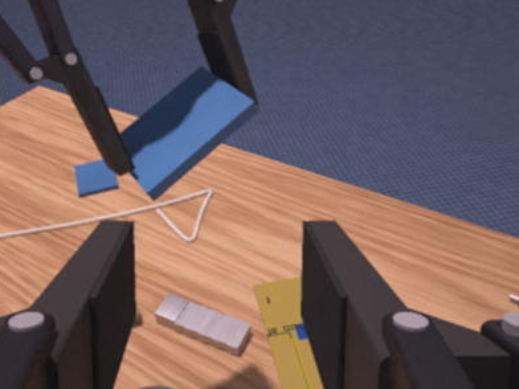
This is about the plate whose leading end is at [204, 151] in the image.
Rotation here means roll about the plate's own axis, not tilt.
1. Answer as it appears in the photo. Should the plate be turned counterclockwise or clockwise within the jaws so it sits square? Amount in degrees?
16.2° clockwise
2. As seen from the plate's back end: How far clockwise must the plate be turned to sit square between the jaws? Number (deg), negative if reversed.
-16.2
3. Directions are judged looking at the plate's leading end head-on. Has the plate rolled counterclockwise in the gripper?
yes
